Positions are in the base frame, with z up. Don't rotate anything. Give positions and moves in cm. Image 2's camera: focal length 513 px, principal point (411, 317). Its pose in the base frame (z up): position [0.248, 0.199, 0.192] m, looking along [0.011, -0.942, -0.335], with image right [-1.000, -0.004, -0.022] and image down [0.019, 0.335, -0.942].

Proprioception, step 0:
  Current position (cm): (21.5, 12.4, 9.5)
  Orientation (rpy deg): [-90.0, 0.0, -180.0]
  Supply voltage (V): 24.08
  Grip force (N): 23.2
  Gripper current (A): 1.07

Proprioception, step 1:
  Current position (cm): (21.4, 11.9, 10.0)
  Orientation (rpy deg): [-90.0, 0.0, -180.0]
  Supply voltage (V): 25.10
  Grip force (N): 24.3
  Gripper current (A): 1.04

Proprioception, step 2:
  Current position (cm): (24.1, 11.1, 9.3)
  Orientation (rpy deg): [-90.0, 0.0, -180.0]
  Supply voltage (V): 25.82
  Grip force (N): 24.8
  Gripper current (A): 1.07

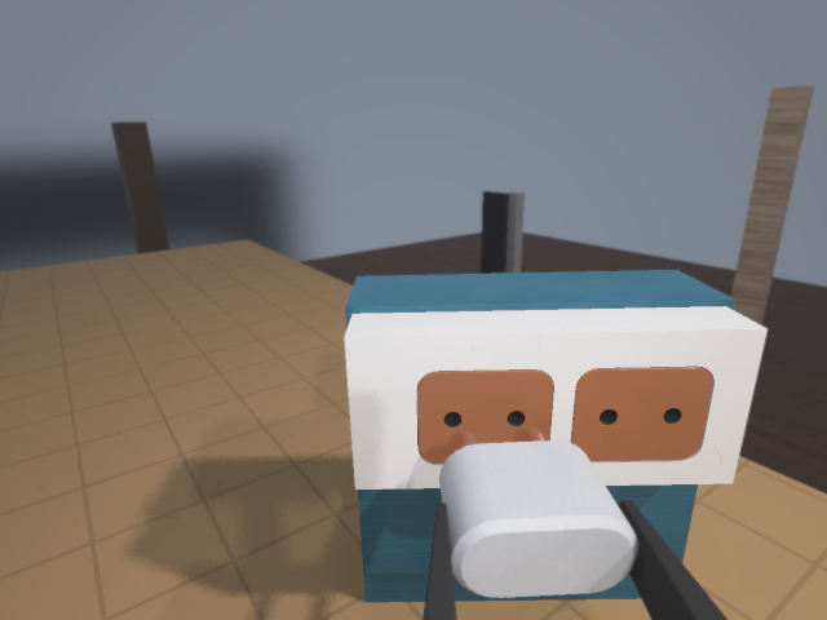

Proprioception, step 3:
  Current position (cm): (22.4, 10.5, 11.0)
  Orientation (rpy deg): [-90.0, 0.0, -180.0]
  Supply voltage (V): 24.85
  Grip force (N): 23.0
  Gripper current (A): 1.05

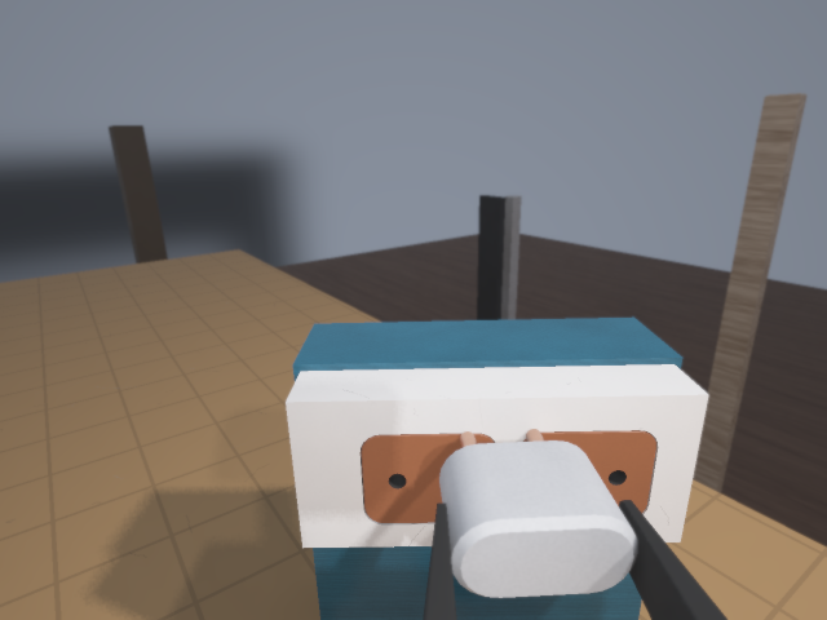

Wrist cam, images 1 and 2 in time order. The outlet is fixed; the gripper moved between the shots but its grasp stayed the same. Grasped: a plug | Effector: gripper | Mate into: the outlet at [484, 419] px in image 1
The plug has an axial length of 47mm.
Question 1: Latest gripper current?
1.05 A
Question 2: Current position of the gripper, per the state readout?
(22.4, 10.5, 11.0)
